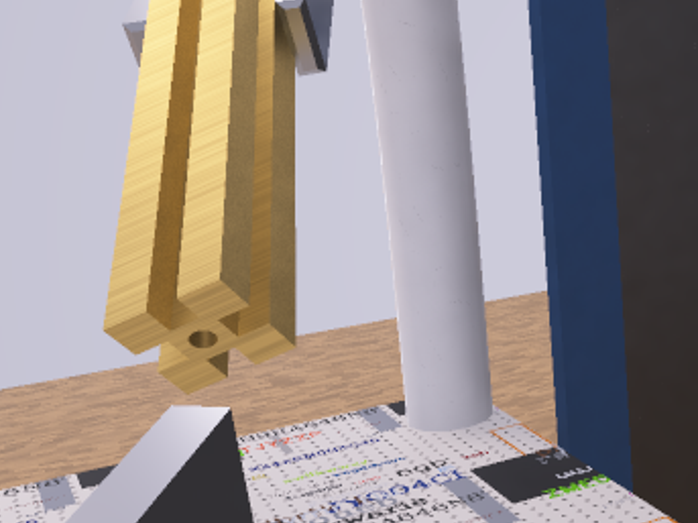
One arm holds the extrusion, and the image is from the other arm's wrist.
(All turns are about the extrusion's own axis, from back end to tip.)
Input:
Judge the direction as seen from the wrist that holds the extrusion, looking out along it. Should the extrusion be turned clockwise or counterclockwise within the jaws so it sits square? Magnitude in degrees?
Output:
counterclockwise, 17.8 degrees
